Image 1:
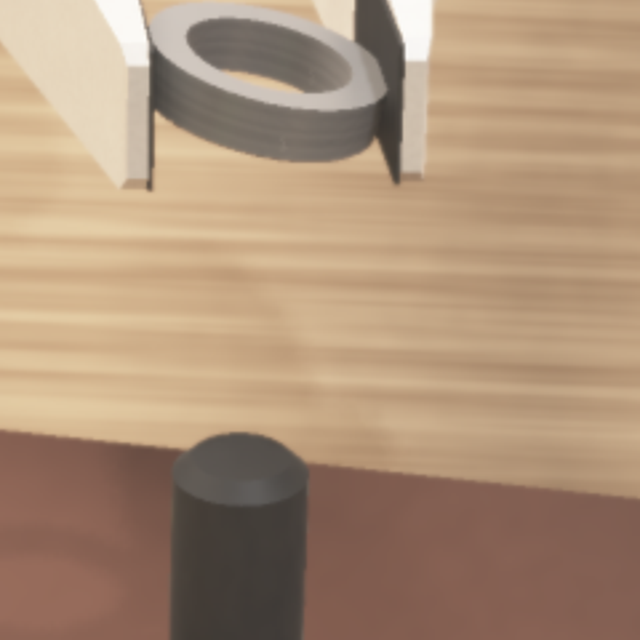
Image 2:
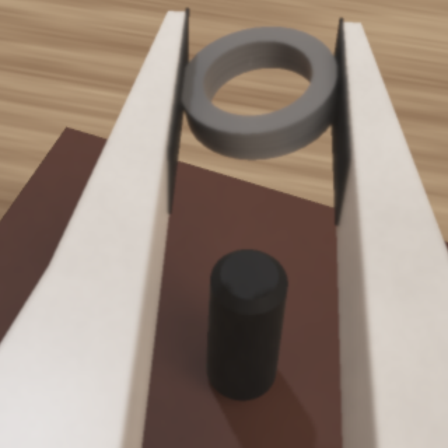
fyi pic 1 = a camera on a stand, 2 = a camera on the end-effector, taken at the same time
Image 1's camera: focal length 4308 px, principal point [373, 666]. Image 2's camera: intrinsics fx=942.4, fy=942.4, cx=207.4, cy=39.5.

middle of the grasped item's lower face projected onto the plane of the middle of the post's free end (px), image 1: [245, 467]
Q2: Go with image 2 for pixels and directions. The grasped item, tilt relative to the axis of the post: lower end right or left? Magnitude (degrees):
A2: right, 11.9°
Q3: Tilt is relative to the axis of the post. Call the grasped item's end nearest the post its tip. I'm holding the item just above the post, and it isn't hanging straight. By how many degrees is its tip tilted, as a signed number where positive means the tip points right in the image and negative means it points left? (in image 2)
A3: 11.9°
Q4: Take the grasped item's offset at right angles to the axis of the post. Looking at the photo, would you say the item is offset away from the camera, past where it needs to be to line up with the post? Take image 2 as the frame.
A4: Yes
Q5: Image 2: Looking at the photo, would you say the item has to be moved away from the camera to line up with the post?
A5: No
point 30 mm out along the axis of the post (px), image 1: [247, 209]
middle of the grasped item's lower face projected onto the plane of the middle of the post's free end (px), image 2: [249, 263]
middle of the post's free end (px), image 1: [241, 456]
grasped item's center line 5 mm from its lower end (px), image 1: [266, 65]
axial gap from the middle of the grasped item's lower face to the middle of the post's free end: 42.9 mm
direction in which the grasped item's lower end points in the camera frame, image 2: [0.18, 0.77, 0.62]
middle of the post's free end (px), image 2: [249, 274]
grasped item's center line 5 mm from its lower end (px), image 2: [258, 81]
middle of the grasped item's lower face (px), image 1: [255, 108]
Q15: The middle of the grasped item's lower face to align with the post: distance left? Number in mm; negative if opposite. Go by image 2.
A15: -0.3
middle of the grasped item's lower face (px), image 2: [262, 104]
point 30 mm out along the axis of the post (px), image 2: [259, 168]
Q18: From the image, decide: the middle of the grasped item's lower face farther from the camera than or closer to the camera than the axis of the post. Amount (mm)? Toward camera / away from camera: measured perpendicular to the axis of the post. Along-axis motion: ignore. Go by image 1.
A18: closer, 2.6 mm
